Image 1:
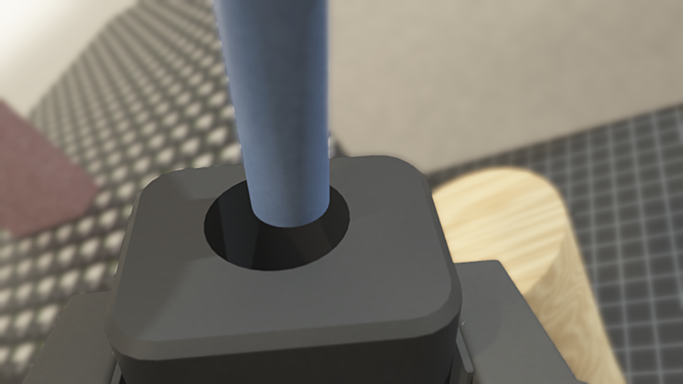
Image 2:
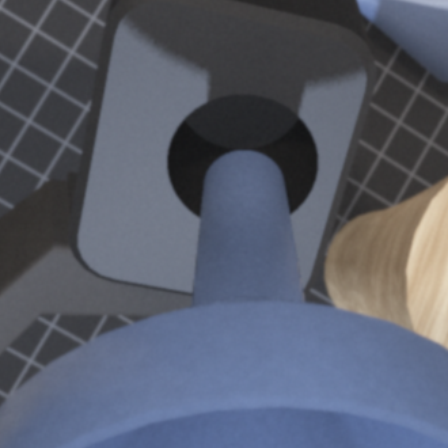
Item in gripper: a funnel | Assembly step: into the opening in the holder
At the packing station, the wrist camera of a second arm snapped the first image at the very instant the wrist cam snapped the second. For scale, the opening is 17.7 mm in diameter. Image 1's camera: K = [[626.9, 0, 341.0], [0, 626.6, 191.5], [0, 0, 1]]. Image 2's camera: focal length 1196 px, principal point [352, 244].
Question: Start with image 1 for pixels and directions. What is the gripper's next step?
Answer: It's lined up and straight, so slide it straight in.
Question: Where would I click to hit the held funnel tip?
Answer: [290, 201]
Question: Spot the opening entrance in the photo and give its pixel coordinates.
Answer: [277, 217]
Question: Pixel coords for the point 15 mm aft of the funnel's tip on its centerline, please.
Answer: [280, 91]
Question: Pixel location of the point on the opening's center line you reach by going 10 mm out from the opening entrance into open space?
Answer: [269, 150]
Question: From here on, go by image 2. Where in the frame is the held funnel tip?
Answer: [244, 186]
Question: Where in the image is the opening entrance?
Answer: [243, 164]
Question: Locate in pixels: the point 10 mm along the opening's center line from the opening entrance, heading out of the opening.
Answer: [244, 204]
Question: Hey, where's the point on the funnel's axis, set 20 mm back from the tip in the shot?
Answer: [247, 276]
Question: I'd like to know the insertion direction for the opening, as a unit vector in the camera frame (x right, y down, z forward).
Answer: [-0.09, -0.50, 0.86]
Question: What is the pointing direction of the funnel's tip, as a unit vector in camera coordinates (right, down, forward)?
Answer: [-0.09, -0.50, 0.86]
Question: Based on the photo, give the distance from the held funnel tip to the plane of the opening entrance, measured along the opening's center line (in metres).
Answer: 0.0021 m
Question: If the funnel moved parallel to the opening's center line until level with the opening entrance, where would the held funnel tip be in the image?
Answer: [244, 178]
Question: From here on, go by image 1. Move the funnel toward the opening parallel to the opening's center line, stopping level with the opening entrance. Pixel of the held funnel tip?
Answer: [291, 213]
